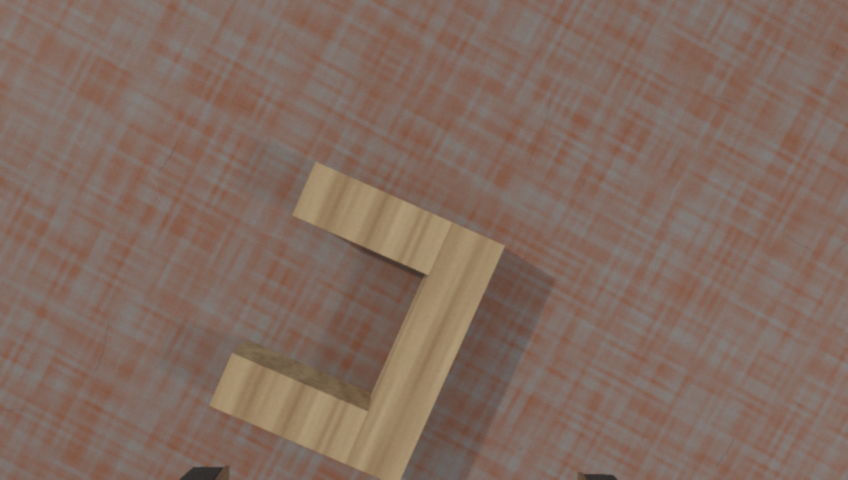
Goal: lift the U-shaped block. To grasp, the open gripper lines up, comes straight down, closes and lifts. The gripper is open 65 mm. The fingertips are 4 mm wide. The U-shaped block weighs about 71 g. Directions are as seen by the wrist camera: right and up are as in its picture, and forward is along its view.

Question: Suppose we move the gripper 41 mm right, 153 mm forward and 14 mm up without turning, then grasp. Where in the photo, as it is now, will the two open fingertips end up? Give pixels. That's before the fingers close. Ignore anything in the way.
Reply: (435, 313) and (592, 317)

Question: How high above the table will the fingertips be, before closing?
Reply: 2 mm

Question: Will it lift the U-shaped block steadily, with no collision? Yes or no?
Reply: No
